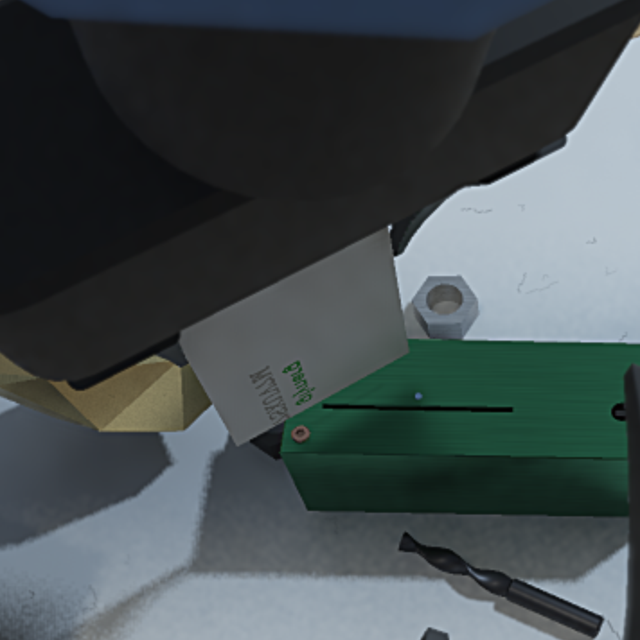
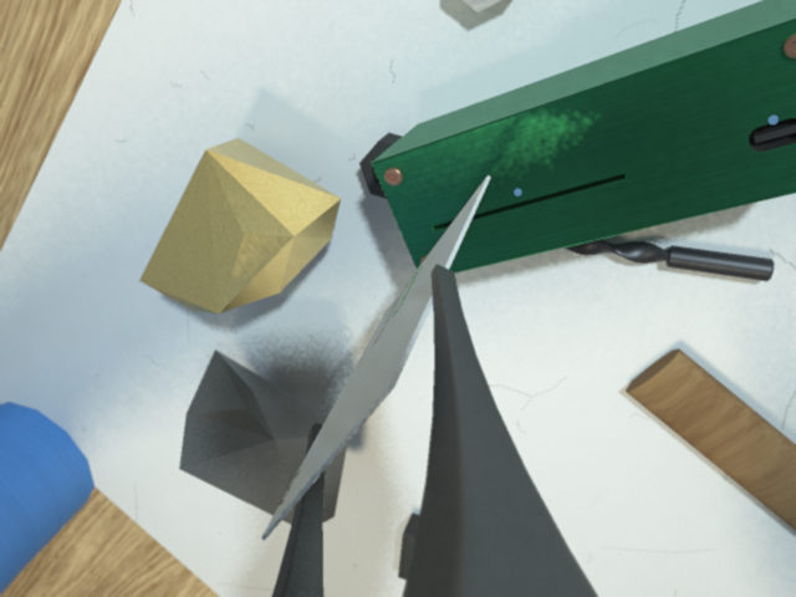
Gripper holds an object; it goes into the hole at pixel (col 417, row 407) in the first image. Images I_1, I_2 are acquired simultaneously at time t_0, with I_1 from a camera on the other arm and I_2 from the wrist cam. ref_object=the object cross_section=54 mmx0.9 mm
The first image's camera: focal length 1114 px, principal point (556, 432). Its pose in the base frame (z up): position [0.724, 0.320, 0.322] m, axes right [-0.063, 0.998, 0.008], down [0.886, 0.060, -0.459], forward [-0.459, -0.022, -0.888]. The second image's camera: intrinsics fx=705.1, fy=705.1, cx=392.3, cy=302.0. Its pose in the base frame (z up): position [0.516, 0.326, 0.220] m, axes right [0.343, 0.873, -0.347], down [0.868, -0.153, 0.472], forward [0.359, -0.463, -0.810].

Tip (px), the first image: (324, 397)
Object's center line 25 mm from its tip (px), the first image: (310, 356)
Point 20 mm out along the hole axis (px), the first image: (409, 372)
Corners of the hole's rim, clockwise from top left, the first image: (326, 404), (508, 407), (508, 411), (325, 408)
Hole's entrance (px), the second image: (522, 204)
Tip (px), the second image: (434, 249)
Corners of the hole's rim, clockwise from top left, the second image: (435, 226), (619, 175), (621, 180), (437, 230)
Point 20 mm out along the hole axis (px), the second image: (506, 233)
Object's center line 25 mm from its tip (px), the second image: (410, 296)
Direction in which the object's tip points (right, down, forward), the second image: [0.29, -0.52, 0.80]
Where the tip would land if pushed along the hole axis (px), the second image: (444, 235)
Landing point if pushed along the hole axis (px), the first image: (330, 414)
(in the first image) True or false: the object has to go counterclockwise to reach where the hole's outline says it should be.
False.
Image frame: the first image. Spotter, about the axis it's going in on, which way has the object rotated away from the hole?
Counterclockwise
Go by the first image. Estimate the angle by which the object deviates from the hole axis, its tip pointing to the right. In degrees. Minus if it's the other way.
-1
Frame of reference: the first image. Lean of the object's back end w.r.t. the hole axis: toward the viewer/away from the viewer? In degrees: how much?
5° toward
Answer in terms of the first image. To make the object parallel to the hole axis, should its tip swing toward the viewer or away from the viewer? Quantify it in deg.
5° toward
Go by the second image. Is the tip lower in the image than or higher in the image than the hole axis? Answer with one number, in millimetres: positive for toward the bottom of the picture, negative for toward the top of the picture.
12.5
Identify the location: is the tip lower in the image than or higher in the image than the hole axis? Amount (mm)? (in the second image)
12.5 mm lower
